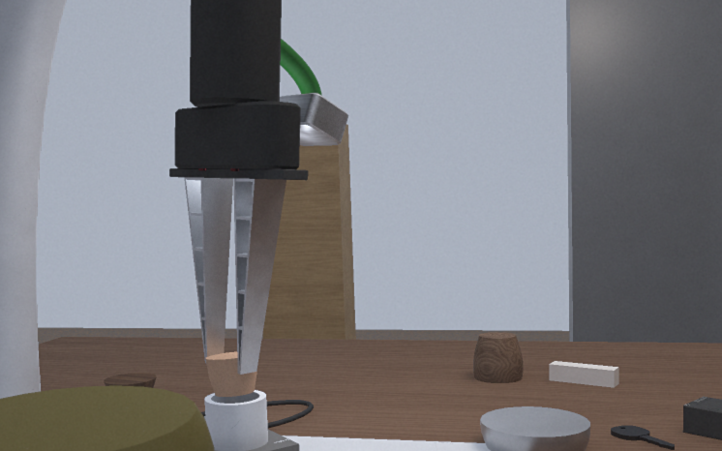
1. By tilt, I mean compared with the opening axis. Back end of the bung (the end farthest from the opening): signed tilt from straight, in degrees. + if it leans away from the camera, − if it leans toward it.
4°
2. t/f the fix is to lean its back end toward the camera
true
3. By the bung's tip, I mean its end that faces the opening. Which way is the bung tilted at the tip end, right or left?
Right
